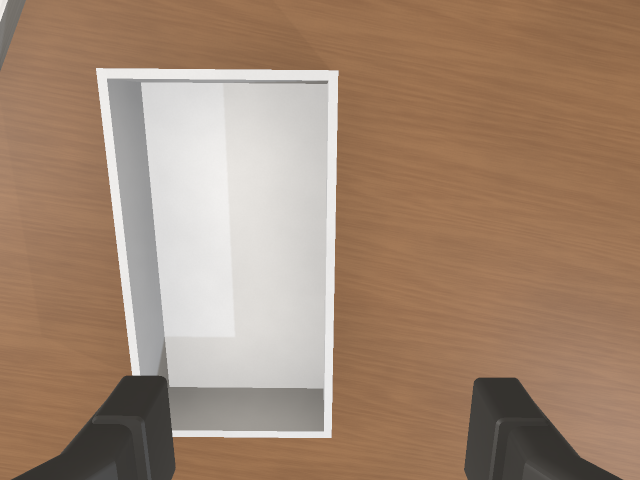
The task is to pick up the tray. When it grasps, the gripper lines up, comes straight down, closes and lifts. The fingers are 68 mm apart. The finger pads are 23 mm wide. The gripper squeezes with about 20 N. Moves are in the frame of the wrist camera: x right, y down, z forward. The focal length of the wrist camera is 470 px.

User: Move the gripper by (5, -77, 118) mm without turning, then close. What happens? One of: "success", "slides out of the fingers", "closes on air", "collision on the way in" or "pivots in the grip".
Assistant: success
